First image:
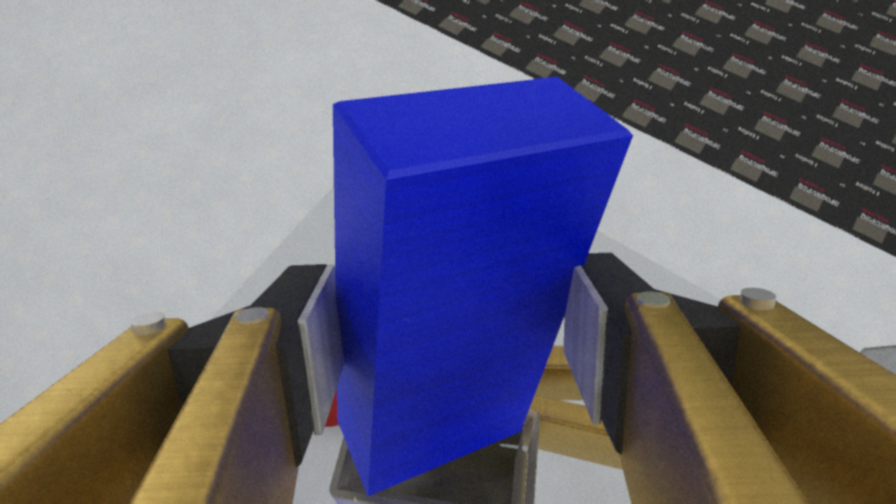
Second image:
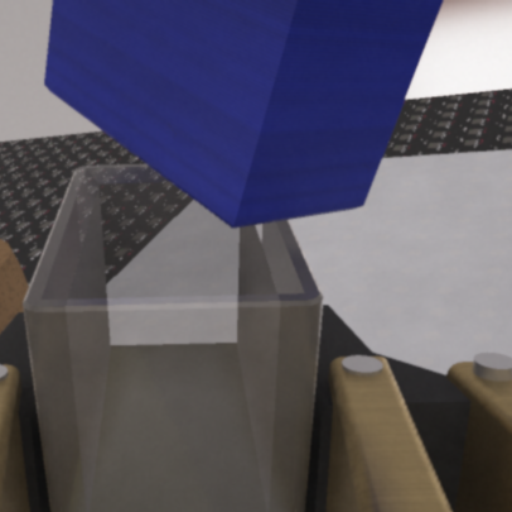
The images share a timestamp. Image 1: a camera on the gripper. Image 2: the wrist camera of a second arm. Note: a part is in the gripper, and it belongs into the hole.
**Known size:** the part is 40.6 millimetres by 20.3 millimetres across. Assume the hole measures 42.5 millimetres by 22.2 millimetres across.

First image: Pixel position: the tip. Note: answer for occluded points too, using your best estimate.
(430, 428)

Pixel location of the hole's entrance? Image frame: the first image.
(438, 451)

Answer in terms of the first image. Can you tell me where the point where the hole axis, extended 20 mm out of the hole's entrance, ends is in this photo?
(435, 423)

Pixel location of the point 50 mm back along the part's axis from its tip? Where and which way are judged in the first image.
(456, 284)

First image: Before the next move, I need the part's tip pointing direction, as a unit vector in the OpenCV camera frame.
[-0.12, 0.75, 0.65]

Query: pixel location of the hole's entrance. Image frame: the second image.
(170, 216)

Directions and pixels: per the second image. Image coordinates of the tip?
(190, 146)

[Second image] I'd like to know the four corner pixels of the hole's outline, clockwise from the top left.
(98, 171), (241, 167), (281, 285), (63, 290)

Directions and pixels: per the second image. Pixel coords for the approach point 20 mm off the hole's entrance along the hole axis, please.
(166, 50)

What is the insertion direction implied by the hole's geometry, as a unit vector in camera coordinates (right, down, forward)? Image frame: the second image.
[0.03, 0.88, 0.47]

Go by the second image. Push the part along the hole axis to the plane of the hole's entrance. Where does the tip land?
(190, 210)

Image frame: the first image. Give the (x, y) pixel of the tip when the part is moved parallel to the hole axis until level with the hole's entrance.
(431, 439)

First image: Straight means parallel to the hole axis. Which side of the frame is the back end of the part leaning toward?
Right

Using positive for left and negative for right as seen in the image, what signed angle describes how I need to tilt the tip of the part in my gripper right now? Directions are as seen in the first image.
-9°

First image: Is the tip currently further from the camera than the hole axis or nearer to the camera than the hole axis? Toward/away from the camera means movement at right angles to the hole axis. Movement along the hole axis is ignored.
Further

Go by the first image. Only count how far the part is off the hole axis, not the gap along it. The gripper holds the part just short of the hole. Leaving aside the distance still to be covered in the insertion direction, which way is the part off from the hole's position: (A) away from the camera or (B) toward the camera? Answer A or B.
A

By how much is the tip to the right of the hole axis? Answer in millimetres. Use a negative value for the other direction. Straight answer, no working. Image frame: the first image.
-1

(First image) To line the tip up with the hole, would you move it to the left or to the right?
Right

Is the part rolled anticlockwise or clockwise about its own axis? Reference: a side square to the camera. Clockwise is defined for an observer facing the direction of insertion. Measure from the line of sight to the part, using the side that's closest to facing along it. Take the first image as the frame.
Anticlockwise

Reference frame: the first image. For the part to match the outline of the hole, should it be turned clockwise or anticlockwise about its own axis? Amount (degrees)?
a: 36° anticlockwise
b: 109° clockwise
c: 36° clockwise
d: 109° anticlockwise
c

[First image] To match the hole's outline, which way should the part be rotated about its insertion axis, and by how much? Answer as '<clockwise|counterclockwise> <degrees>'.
clockwise 36

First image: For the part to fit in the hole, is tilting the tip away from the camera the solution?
Yes

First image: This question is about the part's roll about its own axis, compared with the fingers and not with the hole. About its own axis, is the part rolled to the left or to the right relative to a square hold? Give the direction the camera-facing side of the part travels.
Right
